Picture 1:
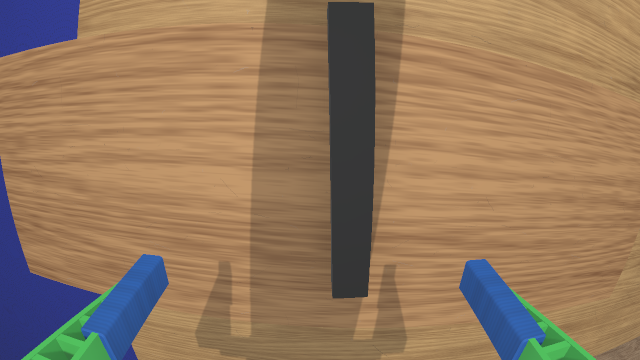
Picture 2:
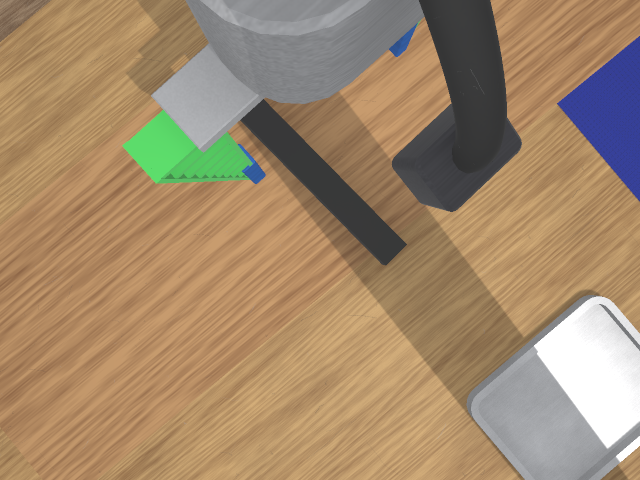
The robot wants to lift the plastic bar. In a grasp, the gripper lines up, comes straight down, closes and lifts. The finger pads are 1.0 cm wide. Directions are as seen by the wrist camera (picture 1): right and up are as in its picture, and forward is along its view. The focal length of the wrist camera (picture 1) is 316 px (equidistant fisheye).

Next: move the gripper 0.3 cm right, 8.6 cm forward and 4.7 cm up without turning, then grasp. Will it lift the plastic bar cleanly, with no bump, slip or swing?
Yes.
